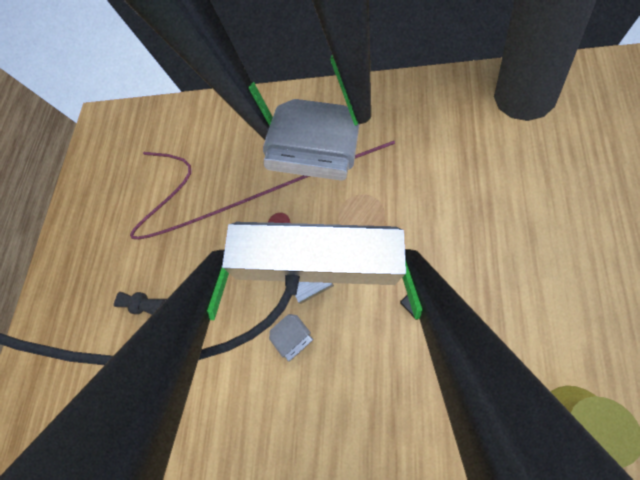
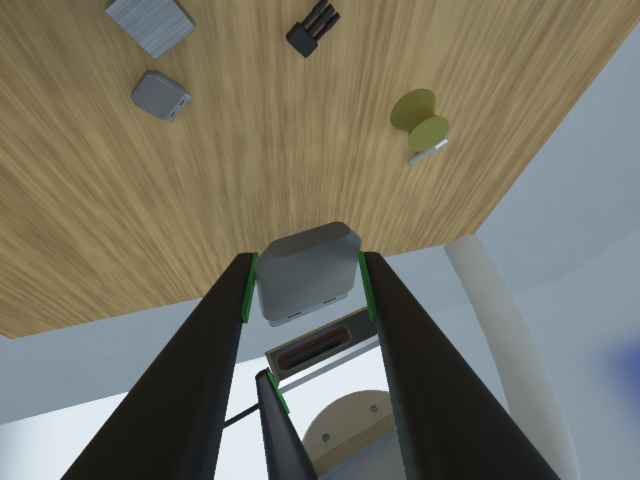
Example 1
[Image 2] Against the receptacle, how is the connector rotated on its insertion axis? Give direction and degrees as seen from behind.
Anticlockwise 2°

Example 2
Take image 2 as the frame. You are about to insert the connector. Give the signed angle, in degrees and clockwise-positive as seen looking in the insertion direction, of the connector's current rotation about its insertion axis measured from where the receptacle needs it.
-2°

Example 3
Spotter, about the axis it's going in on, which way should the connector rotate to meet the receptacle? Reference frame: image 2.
Clockwise

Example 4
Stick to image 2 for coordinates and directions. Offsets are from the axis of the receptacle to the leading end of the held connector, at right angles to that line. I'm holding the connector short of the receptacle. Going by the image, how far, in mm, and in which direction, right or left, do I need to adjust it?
2.3 mm, right

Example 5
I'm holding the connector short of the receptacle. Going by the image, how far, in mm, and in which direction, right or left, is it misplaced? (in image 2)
2.3 mm, left

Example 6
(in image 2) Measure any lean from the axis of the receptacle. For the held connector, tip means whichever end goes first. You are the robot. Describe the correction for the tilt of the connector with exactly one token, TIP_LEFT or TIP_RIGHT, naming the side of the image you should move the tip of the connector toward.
TIP_RIGHT

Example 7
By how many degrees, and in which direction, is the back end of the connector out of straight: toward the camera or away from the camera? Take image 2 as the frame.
12°, away from the camera

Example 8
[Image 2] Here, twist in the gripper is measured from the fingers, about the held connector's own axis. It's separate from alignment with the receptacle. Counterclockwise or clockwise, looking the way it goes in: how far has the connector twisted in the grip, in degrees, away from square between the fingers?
counterclockwise, 26 degrees

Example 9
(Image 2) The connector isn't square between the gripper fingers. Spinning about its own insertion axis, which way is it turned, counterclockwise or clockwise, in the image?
counterclockwise

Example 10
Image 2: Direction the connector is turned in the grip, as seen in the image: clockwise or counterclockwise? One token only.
counterclockwise

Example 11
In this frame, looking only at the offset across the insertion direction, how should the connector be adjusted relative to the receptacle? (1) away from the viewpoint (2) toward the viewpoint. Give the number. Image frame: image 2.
2
